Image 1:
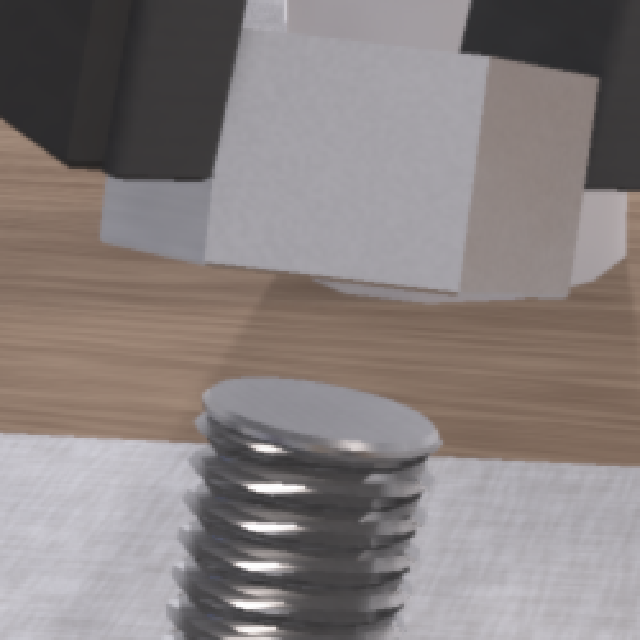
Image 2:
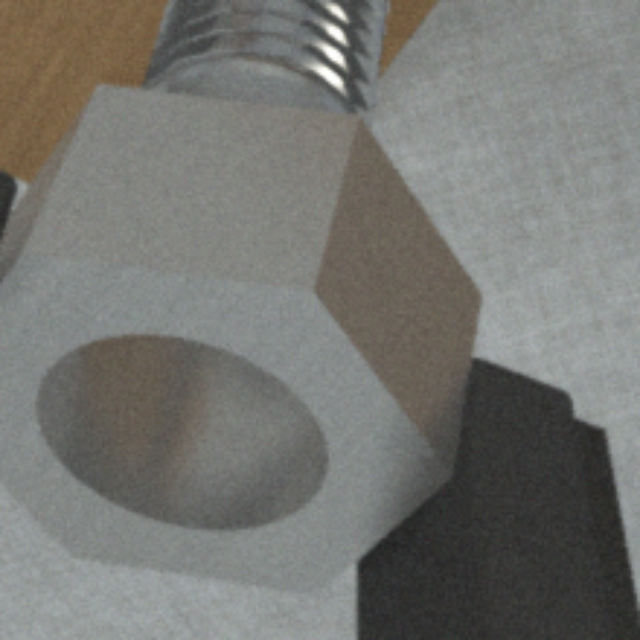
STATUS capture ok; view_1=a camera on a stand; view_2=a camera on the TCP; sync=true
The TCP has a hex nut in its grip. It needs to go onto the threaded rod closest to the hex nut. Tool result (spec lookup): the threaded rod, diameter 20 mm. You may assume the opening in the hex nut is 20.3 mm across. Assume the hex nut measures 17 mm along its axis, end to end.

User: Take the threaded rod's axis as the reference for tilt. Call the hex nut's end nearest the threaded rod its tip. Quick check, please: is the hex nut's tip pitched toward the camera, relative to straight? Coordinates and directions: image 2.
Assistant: Yes

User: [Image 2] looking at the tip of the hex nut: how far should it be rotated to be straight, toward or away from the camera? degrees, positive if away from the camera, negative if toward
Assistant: +7°

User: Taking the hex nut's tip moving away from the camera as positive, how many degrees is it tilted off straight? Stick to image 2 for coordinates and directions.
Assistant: -7°

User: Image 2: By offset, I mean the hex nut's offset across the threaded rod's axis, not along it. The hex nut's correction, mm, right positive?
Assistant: -1.1 mm

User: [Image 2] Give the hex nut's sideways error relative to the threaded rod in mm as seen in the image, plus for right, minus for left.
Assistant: +1.1 mm

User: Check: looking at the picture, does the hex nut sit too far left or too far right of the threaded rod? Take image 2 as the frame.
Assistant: Too far right

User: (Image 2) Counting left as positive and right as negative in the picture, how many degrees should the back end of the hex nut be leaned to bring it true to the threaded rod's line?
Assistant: -4°

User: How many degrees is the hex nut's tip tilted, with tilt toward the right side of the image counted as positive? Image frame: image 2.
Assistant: 4°
